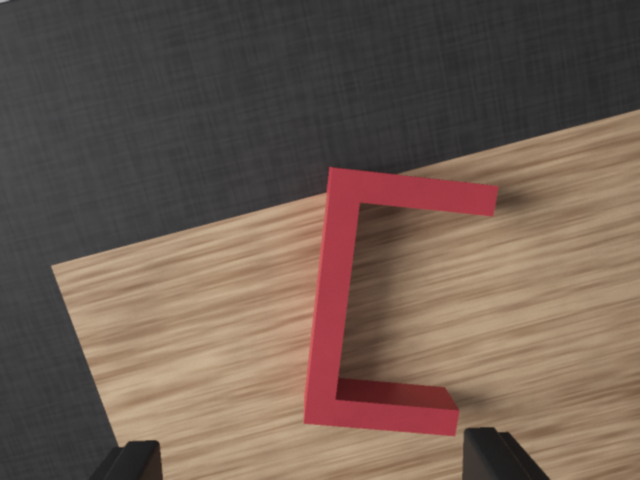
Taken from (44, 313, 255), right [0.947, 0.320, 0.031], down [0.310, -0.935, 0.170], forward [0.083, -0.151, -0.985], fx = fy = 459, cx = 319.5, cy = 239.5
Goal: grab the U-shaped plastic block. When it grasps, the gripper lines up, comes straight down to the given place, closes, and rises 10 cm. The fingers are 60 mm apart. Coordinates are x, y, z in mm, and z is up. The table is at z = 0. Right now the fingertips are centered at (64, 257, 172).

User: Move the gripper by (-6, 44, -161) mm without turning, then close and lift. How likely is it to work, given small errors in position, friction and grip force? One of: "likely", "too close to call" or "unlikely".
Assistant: unlikely

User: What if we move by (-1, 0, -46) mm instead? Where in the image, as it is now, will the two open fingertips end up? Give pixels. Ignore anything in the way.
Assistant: (207, 366) and (407, 359)

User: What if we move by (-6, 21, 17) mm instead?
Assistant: (124, 415) and (510, 401)

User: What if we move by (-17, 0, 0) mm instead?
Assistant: (79, 447) and (384, 435)

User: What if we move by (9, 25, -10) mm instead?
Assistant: (251, 350) and (528, 341)
